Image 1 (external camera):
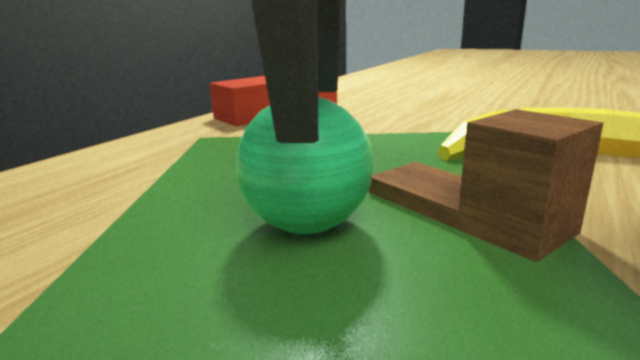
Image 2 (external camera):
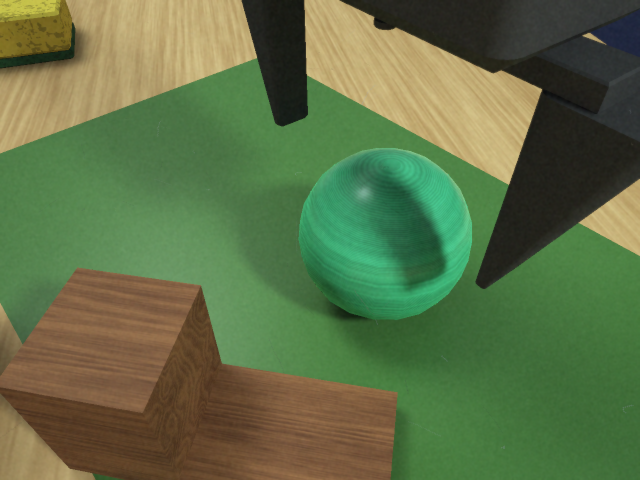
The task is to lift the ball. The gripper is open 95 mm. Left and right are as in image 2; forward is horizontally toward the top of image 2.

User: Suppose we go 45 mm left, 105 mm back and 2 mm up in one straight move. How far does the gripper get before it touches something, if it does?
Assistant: All the way
